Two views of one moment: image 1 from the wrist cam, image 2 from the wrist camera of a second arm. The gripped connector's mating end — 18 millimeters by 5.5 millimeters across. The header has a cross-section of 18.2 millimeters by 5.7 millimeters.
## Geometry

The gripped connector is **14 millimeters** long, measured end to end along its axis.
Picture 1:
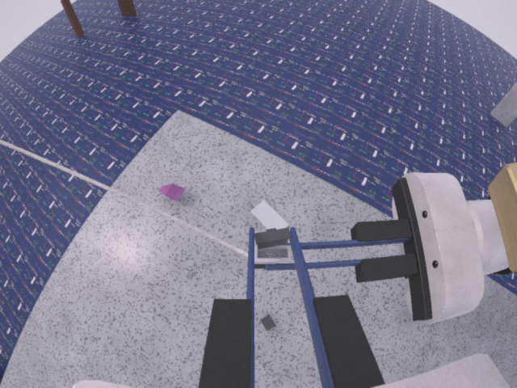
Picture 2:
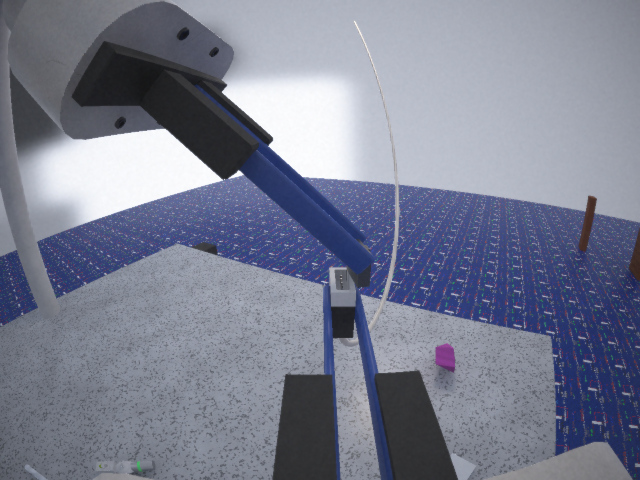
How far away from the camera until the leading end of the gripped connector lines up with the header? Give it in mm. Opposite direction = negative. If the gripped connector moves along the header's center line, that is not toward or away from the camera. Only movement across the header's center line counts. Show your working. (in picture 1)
Picture 1: leading end at (271, 242), header at (272, 253)
Picture 2: leading end at (357, 277), header at (341, 279)
Let g be the gap along the axis, d the offset away from picture 1's camera, and s the offset to the right in picture 1
s ≈ -2.2 mm
In picture 1 it looks 6.2 mm out along the axis: 0.24 g + 0.97 d + 0.03 s = 6.2
In picture 2 it looks 0.8 mm out along the axis: 0.88 g - 0.08 d - 0.47 s = 0.8
Solving: g = 0.3 mm, d = 6.4 mm
Final answer: -6.4
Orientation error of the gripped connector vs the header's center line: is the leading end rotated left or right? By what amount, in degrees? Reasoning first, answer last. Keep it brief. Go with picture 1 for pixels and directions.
Leading end at (271, 242)
10 mm back along its center line: (272, 237)
If it were straight, that would be at (272, 237)
The difference has a component of 0.2 px left
At about 1.78 px/mm, that's 0.2 / 1.78 = 0.1 mm
Its back end leans asin(0.1 / 10) = 1° that way, so its leading end points right
Final answer: 1° right
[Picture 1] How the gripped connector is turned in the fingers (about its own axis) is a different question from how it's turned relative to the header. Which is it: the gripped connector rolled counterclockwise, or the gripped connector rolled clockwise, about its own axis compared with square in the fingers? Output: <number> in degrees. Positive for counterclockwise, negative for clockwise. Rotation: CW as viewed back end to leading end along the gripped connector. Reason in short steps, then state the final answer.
Across its leading end, its midline runs from (256, 245) to (286, 239)
Square in the fingers, that would run from (256, 242) to (286, 242)
So it's rolled about 10° counterclockwise
Final answer: 10
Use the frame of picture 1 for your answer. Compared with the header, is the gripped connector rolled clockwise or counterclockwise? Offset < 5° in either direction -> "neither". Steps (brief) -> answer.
Across its leading end, its midline runs from (256, 245) to (286, 239)
Matched to the header, that would run from (256, 242) to (286, 242)
So it's rolled about 10° counterclockwise
Final answer: Counterclockwise
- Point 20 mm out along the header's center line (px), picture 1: (275, 244)
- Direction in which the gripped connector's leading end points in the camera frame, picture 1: [0.00, 0.45, 0.89]
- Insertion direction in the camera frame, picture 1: [-0.01, 0.45, 0.89]
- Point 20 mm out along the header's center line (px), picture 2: (343, 235)
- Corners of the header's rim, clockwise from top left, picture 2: (334, 269), (347, 269), (350, 289), (336, 289)
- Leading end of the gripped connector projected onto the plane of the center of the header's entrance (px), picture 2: (357, 278)
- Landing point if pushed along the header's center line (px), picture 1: (271, 242)
